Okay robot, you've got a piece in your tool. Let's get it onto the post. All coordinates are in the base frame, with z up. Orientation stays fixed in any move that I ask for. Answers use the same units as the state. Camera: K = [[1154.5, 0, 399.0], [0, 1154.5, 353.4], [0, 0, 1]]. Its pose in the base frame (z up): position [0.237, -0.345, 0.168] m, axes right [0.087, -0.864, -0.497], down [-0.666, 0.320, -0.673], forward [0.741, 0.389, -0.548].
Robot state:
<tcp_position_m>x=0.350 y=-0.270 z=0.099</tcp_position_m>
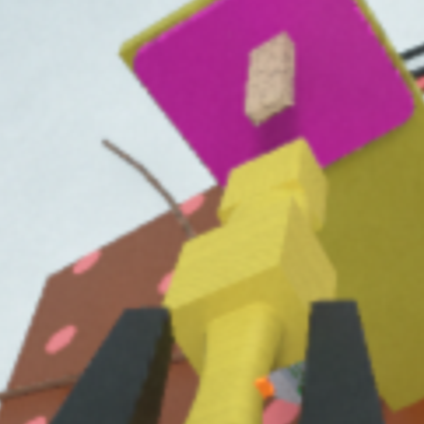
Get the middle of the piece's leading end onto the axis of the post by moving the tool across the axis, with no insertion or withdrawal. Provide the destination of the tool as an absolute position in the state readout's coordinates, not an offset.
x=0.350 y=-0.269 z=0.103
